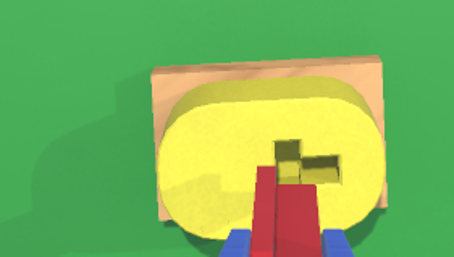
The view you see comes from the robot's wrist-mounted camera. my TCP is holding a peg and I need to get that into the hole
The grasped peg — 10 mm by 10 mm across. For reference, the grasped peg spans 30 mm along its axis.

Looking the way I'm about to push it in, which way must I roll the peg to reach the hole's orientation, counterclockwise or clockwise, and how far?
Counterclockwise, 3°.
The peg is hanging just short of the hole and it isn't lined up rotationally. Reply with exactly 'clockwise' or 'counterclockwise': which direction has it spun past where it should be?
clockwise
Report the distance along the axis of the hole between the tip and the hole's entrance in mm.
6.9 mm
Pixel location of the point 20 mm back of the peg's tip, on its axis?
(286, 250)
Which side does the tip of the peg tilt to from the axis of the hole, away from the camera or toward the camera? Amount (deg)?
Away, 1°
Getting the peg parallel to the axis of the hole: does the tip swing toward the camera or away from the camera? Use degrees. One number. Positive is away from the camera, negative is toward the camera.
-1
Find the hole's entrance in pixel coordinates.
(307, 172)
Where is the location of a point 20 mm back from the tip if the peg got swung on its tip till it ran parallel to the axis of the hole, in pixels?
(291, 252)
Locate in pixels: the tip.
(286, 194)
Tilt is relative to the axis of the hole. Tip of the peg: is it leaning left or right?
Right.
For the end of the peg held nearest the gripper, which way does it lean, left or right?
left
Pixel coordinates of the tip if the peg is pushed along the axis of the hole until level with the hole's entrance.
(285, 178)
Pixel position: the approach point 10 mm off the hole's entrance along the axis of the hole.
(311, 196)
